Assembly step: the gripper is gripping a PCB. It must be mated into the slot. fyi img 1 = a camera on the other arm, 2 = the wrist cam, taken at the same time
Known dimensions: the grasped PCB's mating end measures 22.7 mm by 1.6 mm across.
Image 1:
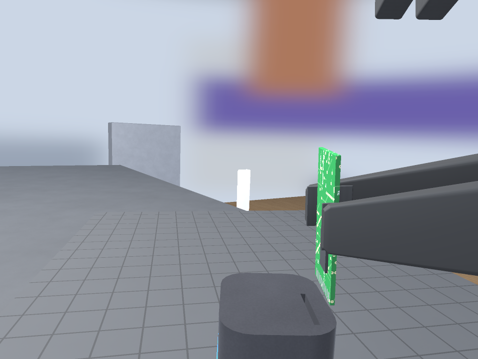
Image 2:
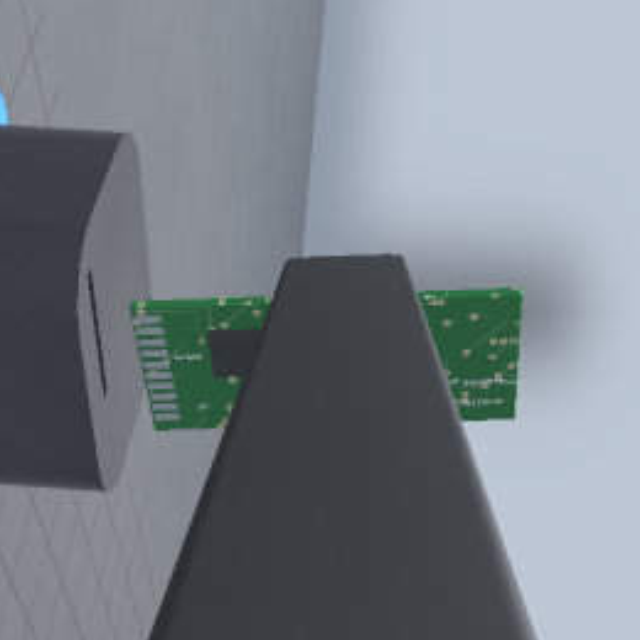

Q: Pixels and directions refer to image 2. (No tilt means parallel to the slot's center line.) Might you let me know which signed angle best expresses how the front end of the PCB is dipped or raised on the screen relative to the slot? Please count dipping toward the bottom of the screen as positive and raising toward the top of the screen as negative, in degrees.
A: +6°
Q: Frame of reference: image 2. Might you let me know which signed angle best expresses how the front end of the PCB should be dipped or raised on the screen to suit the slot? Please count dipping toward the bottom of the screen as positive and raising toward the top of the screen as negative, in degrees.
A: -6°
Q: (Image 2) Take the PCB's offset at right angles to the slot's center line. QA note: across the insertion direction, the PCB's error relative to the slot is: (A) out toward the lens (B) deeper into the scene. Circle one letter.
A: A
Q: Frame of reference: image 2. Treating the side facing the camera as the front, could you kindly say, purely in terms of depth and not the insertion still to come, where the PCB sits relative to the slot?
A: In front of it
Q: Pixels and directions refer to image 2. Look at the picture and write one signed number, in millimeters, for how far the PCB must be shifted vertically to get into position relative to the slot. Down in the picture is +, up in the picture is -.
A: -4 mm
